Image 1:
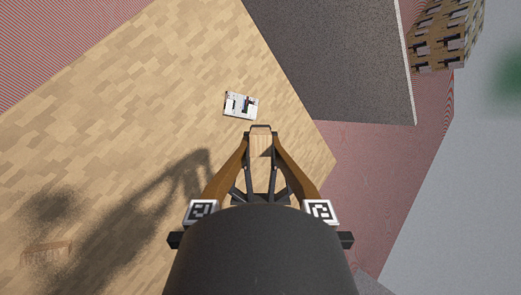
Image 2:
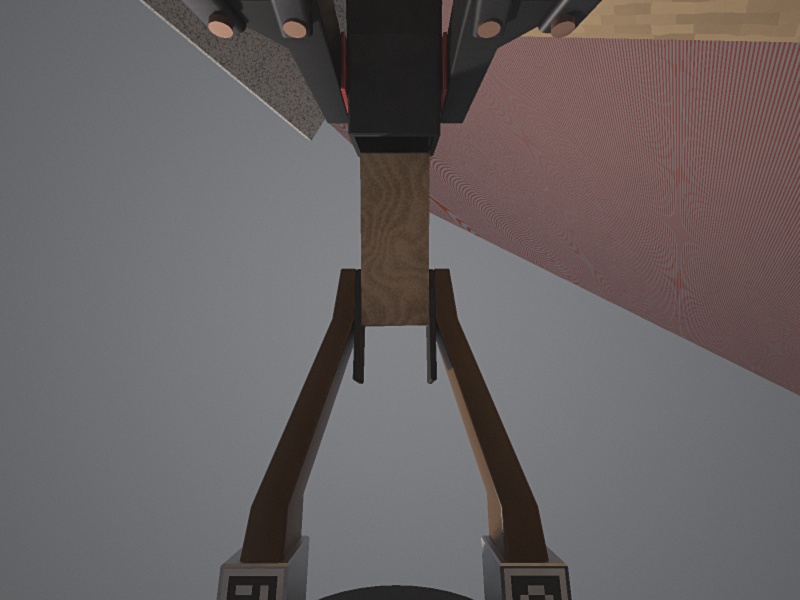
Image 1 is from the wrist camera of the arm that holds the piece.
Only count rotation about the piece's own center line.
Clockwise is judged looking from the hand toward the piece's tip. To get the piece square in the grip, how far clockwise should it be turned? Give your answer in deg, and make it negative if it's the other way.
0.0
